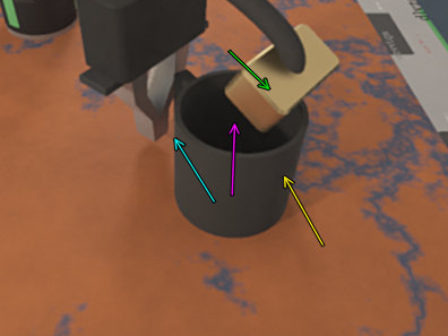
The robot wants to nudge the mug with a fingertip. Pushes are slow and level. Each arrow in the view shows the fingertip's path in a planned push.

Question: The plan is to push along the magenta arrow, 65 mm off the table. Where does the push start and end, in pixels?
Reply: From [232, 194] to [234, 124]

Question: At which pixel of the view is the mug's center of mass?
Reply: [229, 156]

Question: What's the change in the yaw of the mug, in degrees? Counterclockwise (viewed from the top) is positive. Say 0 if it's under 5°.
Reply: 0
